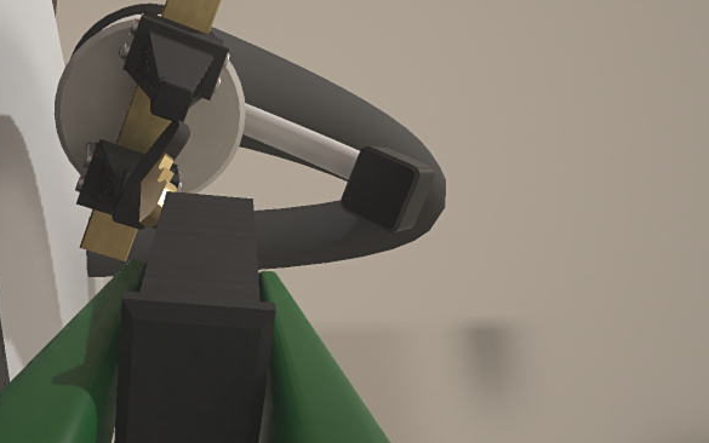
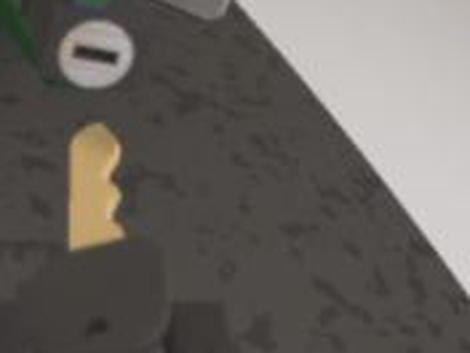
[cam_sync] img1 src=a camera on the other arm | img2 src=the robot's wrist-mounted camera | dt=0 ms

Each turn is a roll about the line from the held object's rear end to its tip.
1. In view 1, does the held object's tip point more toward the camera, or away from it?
Toward
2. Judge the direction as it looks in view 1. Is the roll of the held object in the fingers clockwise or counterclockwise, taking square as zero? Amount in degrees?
Clockwise, 18.1°
